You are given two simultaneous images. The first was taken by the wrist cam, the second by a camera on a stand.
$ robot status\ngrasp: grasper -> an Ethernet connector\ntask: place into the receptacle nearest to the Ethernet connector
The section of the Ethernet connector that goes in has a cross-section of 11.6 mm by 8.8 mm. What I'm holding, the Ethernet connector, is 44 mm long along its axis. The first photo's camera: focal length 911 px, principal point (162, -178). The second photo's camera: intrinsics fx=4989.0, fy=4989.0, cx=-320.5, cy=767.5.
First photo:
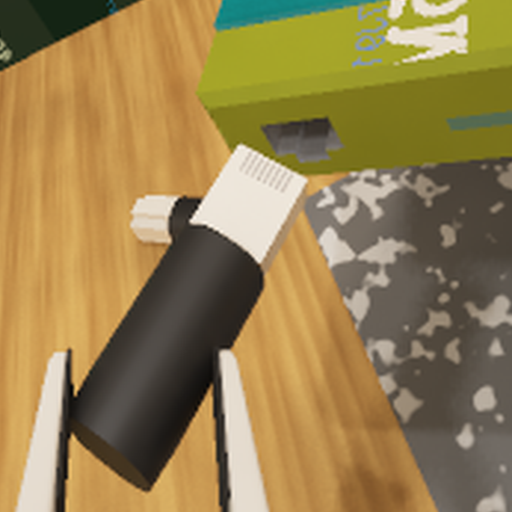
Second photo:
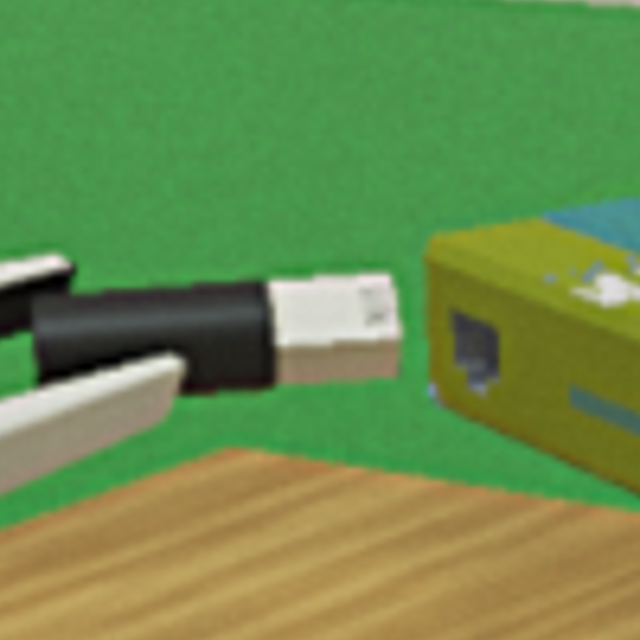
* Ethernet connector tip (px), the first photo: (273, 171)
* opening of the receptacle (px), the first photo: (301, 136)
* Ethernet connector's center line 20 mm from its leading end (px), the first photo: (206, 284)
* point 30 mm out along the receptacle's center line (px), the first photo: (268, 308)
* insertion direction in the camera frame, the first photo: [0.28, -0.51, 0.82]
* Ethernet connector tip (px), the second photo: (394, 325)
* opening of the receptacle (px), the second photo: (475, 345)
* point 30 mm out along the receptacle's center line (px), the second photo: (252, 384)
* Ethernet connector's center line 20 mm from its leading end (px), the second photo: (231, 337)
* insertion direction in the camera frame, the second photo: [0.95, -0.18, 0.27]
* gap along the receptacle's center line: 10 mm
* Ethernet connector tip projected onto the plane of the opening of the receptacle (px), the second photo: (468, 313)
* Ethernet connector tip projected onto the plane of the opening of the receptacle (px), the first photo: (284, 121)

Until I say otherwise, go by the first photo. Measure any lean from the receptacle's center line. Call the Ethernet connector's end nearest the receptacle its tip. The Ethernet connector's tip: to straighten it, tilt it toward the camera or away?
Away, by 10°.

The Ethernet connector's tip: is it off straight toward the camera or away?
Toward, by 10°.

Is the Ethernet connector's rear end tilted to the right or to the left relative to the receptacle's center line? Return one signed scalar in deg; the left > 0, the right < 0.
17

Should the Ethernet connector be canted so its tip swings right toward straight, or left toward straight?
Left

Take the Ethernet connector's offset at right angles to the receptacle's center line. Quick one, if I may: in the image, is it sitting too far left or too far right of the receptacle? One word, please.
left

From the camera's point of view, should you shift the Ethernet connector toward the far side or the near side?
The far side

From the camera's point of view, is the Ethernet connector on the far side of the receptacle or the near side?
The near side

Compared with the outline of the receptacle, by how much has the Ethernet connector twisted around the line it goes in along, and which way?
Clockwise, 27°.

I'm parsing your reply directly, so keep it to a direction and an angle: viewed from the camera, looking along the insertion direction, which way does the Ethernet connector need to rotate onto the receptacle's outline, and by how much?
counterclockwise 27°
